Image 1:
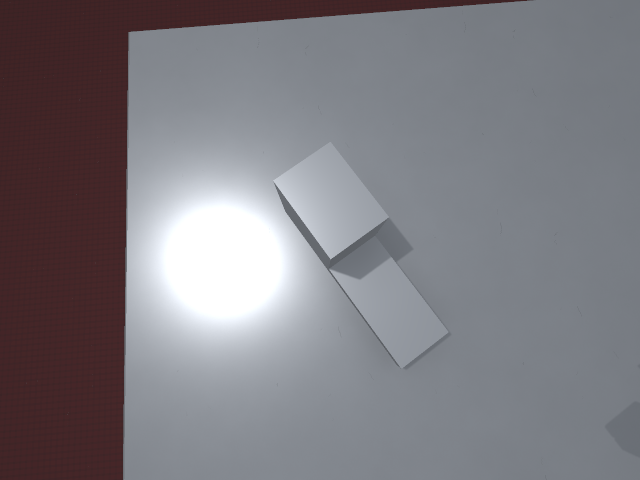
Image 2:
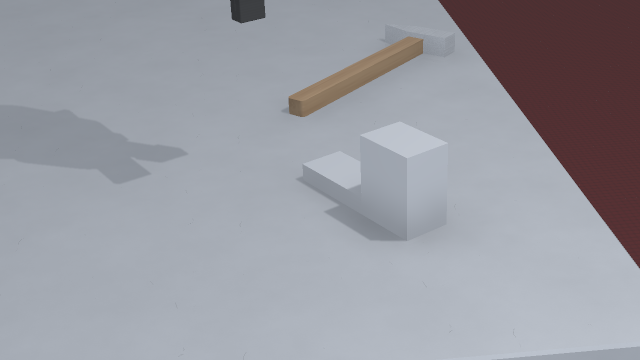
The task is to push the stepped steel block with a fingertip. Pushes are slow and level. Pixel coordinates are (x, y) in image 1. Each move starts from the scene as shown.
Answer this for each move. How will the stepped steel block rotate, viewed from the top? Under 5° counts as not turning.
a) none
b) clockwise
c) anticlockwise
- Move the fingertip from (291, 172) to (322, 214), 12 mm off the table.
a
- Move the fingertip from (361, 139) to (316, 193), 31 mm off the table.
c
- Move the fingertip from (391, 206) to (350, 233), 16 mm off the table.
a
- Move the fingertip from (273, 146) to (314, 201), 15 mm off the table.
a
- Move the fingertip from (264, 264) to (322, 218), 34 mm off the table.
b
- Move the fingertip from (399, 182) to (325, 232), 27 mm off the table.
c
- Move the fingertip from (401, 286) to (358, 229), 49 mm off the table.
a
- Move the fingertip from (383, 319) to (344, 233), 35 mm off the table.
a
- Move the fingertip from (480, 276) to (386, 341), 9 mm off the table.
b
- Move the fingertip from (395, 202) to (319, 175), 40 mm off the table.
c
